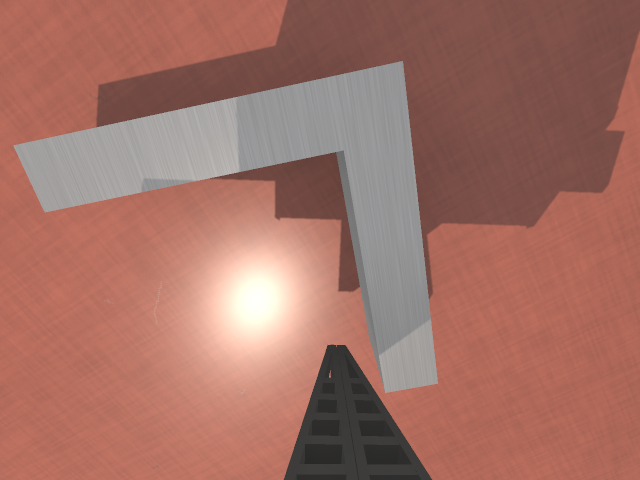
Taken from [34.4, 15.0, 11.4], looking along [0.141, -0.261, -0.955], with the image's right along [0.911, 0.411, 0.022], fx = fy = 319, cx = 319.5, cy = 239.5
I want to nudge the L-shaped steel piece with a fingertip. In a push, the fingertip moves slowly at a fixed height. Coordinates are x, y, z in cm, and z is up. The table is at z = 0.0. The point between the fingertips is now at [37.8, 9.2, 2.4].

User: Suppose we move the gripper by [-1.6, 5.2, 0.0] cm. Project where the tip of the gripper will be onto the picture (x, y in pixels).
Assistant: [364, 188]

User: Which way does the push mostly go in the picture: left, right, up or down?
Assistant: up

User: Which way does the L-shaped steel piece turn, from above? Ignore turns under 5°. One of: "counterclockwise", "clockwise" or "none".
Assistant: counterclockwise
